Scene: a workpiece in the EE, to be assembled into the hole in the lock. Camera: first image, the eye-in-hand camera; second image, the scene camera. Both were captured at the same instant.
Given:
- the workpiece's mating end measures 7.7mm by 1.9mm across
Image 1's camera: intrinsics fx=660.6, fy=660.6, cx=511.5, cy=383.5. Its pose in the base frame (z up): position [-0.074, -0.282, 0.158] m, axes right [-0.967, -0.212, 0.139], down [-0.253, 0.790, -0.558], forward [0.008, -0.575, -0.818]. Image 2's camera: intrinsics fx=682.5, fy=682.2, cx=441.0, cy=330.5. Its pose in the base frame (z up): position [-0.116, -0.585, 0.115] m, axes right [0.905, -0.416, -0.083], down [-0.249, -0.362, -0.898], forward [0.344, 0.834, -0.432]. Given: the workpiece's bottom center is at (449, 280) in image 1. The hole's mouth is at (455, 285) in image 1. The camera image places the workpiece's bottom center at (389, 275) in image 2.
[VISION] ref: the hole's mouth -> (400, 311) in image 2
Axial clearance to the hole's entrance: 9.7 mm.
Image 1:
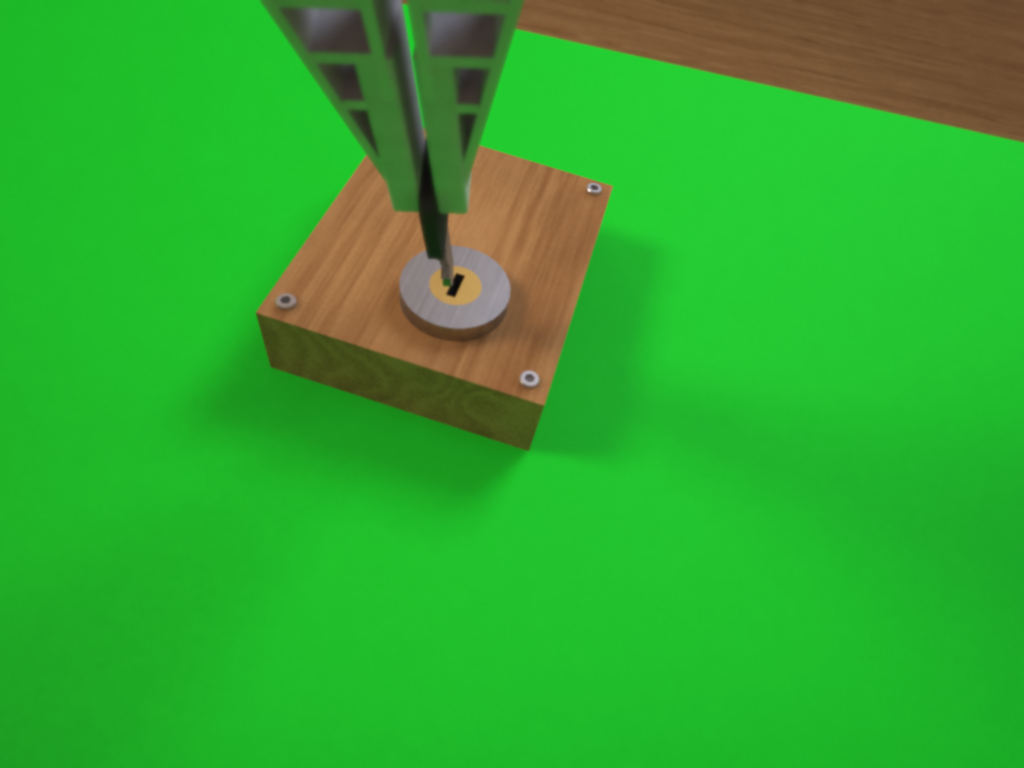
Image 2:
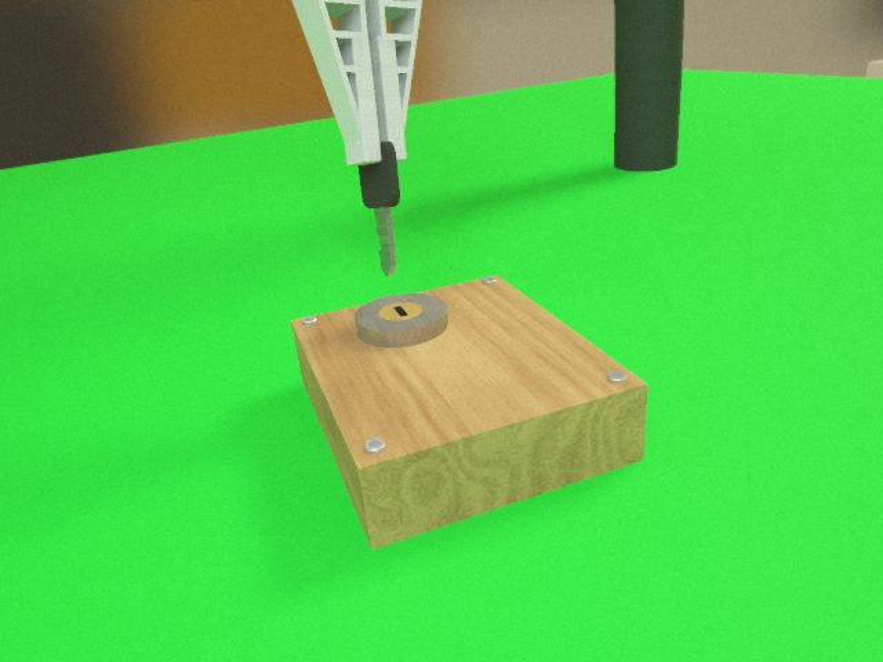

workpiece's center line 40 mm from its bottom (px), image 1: (430, 167)
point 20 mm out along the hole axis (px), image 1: (461, 227)
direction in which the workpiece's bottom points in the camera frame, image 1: [0.00, 0.38, 0.92]
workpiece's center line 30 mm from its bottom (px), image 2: (378, 178)
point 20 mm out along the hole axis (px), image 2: (393, 250)
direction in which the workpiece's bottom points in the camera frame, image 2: [0.09, 0.98, 0.20]
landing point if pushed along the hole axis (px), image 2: (392, 303)
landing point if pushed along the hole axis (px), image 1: (446, 306)
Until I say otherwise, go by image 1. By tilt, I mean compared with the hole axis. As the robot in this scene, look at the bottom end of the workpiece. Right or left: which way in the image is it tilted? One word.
right
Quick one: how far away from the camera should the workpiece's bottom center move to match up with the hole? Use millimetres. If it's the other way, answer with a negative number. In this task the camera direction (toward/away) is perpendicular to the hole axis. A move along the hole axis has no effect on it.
7.6
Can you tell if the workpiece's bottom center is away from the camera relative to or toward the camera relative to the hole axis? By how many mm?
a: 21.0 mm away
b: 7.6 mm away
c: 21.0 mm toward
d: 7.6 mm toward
d
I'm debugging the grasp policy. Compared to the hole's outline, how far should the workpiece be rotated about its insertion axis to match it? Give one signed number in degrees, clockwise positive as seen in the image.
14°
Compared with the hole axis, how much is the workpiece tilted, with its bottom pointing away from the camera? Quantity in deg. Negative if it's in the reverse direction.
12
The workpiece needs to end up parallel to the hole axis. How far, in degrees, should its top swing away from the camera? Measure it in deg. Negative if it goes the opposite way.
12
